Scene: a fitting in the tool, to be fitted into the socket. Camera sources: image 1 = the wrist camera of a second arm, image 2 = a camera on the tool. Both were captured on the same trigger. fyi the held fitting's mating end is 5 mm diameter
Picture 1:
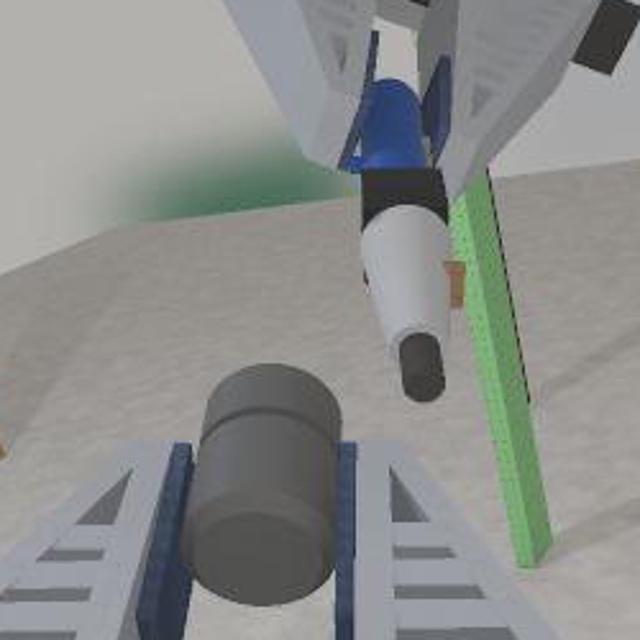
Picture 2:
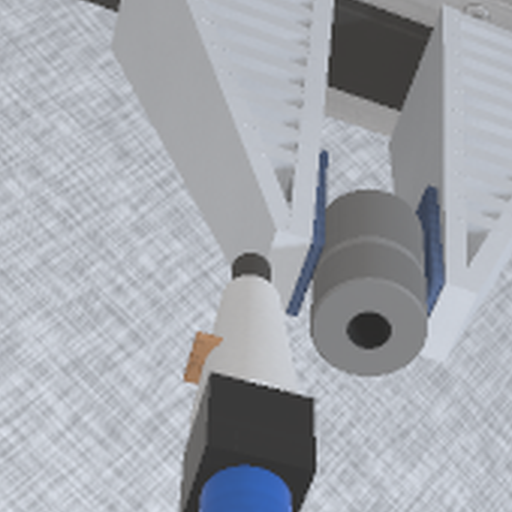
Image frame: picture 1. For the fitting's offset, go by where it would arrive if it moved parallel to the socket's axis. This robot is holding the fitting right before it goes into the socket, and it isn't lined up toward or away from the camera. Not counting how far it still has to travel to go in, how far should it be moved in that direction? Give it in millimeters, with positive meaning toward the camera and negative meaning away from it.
-4.7 mm

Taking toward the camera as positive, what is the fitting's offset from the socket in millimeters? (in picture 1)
4.7 mm

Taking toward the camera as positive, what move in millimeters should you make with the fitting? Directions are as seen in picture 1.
-4.7 mm

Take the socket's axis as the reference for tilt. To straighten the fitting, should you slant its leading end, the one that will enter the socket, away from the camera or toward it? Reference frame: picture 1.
toward

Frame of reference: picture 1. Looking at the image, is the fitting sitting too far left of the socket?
No

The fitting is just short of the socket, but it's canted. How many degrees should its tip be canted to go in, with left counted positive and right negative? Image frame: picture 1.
+2.2°
